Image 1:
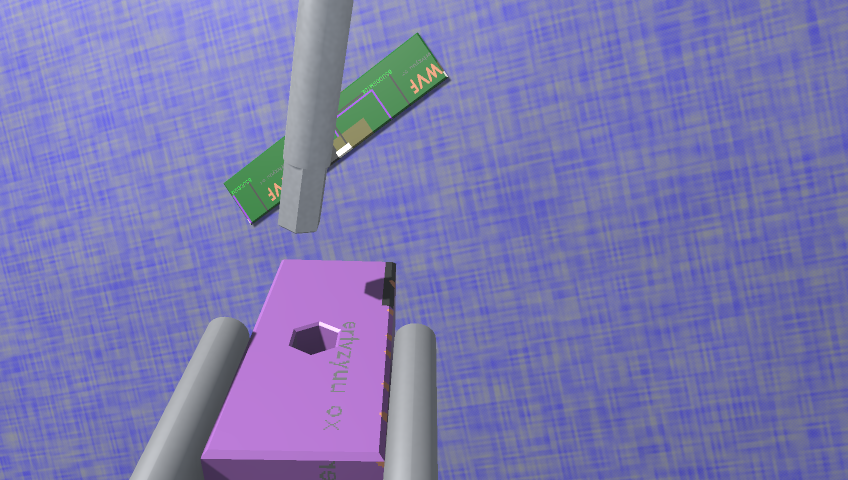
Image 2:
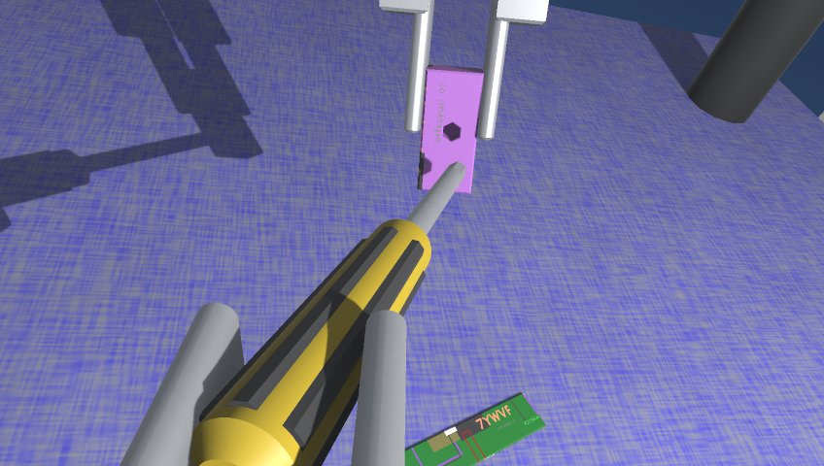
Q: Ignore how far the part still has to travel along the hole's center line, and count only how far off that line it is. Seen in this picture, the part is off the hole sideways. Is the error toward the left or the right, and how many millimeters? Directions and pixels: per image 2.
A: Toward the right, 2.5 mm

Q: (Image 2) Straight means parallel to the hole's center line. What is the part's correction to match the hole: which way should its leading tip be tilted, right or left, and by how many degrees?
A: Left, 10 degrees

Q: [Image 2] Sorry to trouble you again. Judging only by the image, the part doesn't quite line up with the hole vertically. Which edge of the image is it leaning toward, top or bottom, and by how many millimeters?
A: Bottom, 10.1 mm
